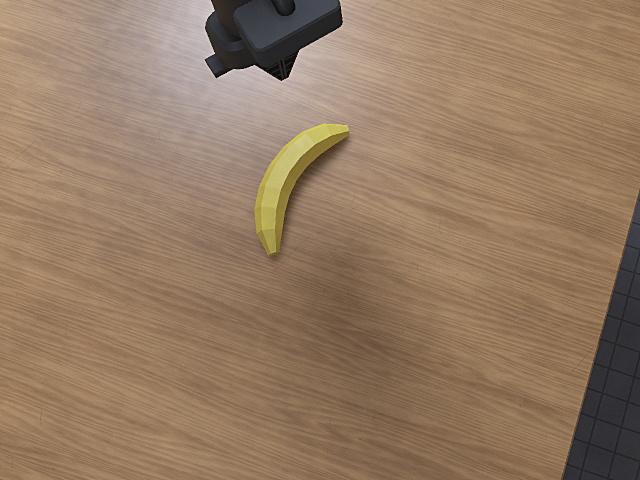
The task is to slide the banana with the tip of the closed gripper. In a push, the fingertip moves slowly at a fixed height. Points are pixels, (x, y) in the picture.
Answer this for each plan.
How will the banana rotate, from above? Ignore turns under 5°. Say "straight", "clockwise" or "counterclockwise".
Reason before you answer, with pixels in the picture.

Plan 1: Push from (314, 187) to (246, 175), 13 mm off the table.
Center of mass: (289, 176)
Looking along the push, its line passes 7 mm left of the center of mass.
Pushing on the left turns it clockwise.
Answer: clockwise
